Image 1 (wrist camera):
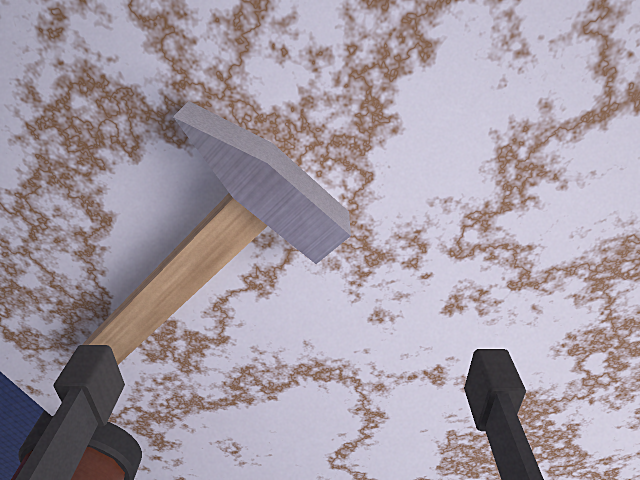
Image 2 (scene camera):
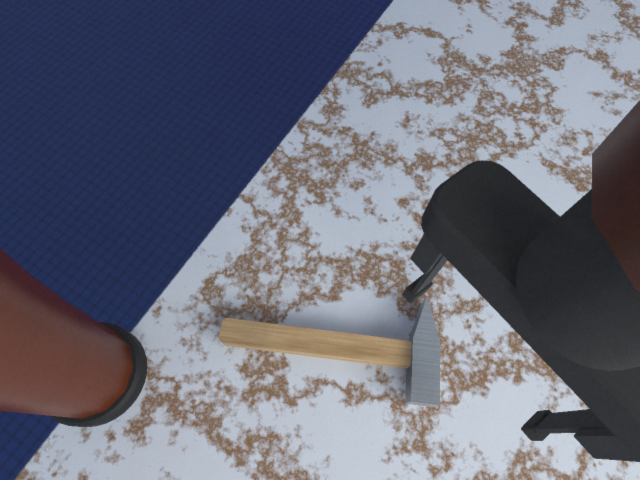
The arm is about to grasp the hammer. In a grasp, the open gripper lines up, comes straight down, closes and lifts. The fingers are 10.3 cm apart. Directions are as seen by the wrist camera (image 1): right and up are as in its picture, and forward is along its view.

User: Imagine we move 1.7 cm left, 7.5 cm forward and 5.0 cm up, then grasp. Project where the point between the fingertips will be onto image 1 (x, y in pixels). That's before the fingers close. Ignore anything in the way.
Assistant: (266, 212)

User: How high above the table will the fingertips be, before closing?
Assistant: 3.1 cm

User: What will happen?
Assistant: The fingers miss it, and close on air.

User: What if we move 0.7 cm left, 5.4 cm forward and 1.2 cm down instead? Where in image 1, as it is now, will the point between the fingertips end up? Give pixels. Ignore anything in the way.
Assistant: (284, 359)

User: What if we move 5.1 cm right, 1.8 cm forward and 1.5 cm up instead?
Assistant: (447, 308)

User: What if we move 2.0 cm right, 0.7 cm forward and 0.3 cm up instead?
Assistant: (357, 350)

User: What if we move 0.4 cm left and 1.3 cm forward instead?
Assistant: (282, 355)
